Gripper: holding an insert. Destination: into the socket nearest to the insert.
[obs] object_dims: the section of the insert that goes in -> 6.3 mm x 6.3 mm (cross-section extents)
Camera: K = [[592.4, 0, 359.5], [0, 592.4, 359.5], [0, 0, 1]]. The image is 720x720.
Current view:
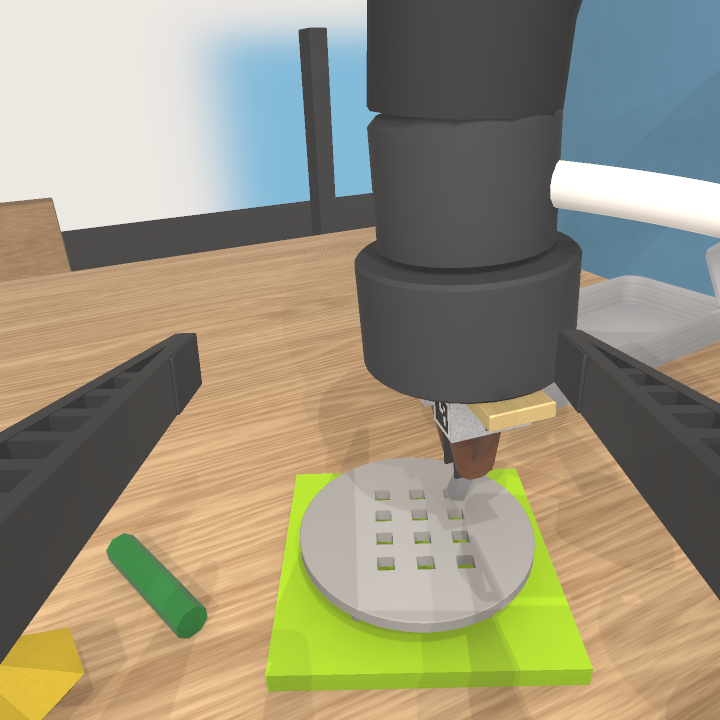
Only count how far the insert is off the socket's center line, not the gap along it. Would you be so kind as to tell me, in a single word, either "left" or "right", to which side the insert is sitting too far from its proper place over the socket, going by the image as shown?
right
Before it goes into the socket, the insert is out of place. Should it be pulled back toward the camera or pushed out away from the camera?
Pushed out
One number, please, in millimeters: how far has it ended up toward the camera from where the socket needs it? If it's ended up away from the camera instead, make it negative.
+4.0 mm
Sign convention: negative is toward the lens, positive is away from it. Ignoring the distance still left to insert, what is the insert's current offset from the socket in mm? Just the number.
-4.0
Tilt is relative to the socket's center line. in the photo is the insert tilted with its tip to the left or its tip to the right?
left
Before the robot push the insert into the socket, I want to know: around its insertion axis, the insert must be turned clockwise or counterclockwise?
Clockwise
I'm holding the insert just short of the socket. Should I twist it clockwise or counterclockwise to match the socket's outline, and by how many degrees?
Clockwise, 10 degrees.
